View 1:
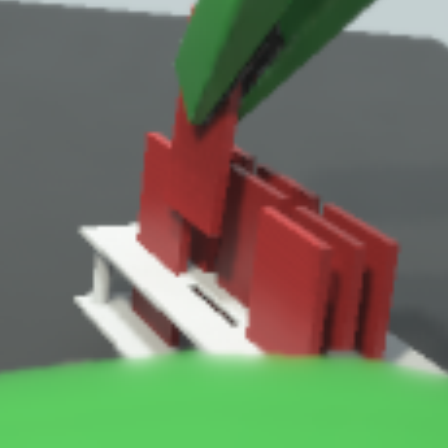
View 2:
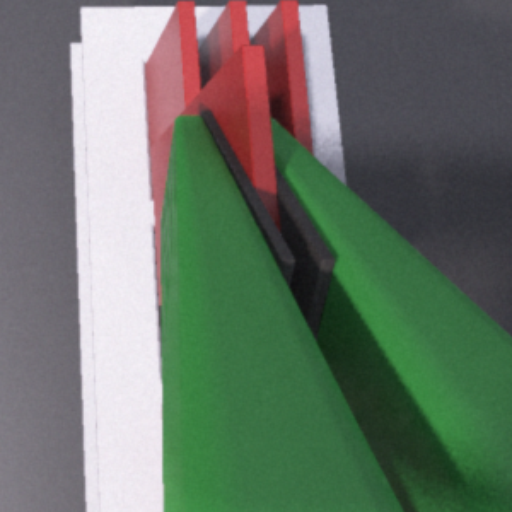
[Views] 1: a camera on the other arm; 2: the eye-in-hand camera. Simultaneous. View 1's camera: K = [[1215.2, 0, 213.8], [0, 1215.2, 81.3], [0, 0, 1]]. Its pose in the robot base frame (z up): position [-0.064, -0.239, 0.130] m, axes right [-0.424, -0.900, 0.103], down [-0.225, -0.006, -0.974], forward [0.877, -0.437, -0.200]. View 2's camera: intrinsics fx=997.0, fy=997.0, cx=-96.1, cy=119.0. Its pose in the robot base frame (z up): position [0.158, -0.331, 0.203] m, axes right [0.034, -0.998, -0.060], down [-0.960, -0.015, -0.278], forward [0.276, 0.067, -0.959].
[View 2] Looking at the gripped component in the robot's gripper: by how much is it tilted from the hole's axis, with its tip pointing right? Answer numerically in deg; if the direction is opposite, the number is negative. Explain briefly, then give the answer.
Tip at [162, 225]
30 mm back along its center line: [214, 186]
If it were straight, that would be at [204, 186]
The difference has a component of 10.4 px right
At about 7.54 px/mm, that's 10.4 / 7.54 = 1.4 mm
Its rear end leans asin(1.4 / 30) = 3° that way, so its tip points left
Answer: -3

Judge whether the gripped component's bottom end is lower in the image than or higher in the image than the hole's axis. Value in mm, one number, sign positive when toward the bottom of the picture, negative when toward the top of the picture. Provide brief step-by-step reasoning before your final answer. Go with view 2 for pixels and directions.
Tip at [162, 225], hole at [167, 299]
Gap along the axis ≈ 17.6 mm
Pushed straight in, it lands at [144, 242]
Its miss has a component of 57.2 px toward the top of the picture
Scale that way ≈ 5.61 px/mm
Offset = 57.2 / 5.61 = 10.2 mm
Answer: -10.2

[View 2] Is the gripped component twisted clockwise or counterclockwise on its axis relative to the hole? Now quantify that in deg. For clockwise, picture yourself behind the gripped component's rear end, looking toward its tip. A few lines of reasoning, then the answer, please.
Across its tip, its midline runs from [157, 148] to [167, 306]
Matched to the hole, that would run from [157, 148] to [167, 306]
So it's rolled about 0°
Answer: 0°
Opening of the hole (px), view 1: [214, 302]
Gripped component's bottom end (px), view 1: [190, 218]
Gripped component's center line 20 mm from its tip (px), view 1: [202, 138]
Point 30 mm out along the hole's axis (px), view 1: [227, 181]
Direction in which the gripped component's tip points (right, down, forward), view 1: [-0.14, 0.97, 0.18]
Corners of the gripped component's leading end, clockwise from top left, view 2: [149, 148], [165, 148], [175, 306], [158, 305]
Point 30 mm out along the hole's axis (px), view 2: [206, 278]
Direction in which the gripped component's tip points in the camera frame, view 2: [0.01, 0.28, 0.96]
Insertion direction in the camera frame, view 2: [0.06, 0.28, 0.96]
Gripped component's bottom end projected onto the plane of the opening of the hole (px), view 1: [182, 287]

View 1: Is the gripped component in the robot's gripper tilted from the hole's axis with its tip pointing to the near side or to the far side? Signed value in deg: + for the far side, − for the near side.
-1

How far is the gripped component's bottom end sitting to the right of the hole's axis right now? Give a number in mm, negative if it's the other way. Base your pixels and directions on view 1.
-7.9

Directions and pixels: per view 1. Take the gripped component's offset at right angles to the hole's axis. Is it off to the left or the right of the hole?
left
